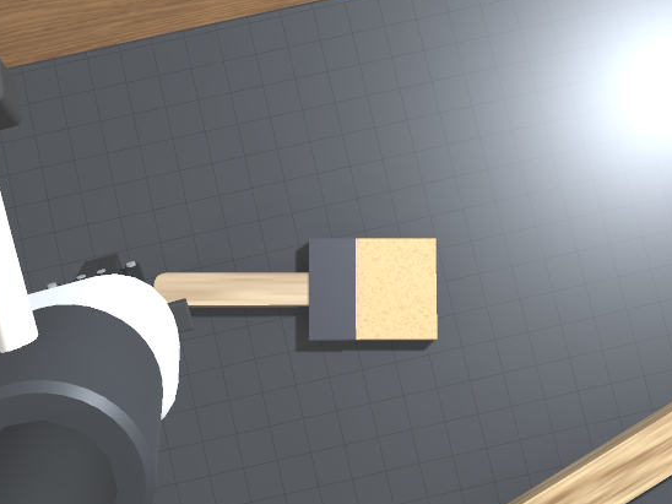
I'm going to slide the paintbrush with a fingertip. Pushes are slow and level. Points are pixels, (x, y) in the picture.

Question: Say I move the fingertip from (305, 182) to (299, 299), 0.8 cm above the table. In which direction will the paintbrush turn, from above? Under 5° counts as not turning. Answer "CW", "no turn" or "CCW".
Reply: CCW

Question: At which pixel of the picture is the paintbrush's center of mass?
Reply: (324, 289)
